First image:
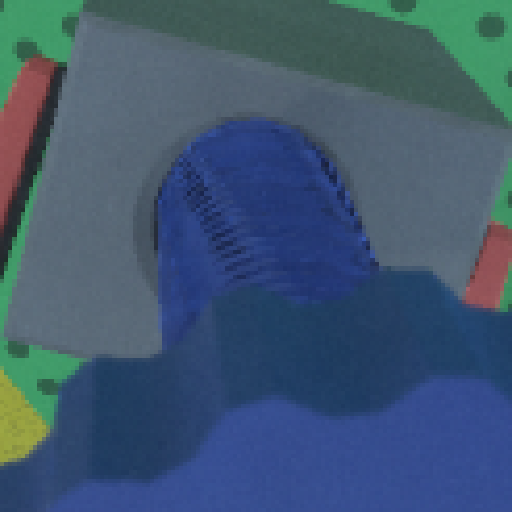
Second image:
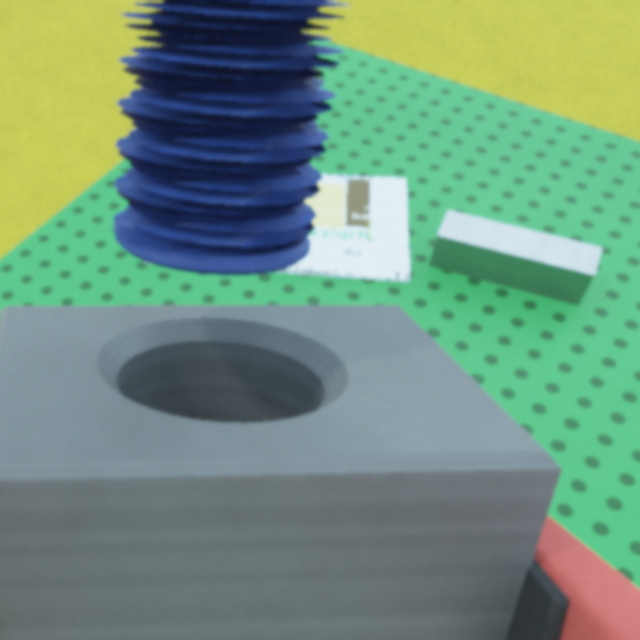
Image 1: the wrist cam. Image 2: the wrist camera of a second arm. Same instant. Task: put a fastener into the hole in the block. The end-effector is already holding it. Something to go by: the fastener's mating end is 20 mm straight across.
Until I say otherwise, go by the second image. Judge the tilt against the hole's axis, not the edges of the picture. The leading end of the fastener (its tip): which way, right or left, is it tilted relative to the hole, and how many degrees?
Left, 2°
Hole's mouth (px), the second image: (221,363)
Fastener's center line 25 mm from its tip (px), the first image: (266,279)
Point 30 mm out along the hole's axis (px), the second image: (248,33)
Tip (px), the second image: (211,245)
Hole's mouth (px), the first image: (247,230)
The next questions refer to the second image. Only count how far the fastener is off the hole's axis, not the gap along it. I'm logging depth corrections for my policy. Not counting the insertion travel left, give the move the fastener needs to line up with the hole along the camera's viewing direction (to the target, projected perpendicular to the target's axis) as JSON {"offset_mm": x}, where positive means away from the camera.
{"offset_mm": -4.0}
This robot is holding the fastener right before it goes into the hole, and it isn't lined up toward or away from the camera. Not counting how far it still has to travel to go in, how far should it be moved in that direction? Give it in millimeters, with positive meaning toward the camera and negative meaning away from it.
+4.0 mm
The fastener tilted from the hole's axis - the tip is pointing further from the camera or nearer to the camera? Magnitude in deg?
1° further
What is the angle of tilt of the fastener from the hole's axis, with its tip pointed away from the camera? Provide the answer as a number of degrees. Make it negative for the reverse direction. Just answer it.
1
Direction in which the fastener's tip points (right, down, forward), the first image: [-0.02, -0.41, 0.91]
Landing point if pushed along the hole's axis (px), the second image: (203,346)
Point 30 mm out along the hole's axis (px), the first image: (257,303)
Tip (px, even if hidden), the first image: (251,212)
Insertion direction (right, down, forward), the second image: [-0.03, 0.88, 0.48]
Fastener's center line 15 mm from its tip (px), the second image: (227,81)
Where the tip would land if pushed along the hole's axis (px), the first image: (248,190)
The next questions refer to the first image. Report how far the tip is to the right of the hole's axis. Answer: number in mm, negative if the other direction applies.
0.0
